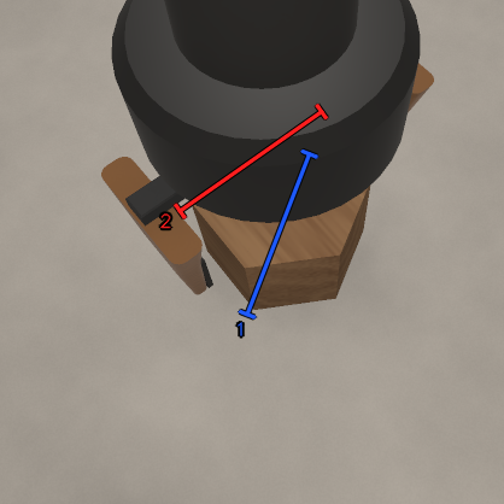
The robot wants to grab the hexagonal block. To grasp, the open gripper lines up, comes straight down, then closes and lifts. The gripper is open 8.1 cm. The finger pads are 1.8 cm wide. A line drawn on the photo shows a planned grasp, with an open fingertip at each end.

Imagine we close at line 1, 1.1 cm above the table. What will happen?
It's held firmly, and lifts cleanly.
